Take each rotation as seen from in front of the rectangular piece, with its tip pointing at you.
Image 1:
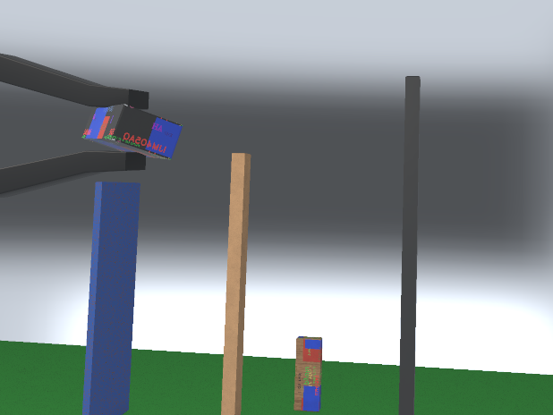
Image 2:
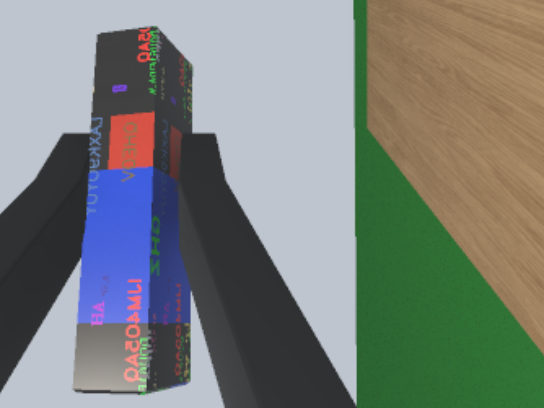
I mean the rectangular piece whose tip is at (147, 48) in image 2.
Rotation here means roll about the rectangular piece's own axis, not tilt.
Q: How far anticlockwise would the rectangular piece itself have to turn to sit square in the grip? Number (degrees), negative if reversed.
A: +17
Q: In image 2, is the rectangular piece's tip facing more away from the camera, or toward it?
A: Away
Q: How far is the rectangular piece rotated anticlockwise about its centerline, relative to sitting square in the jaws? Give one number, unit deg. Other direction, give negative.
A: -17
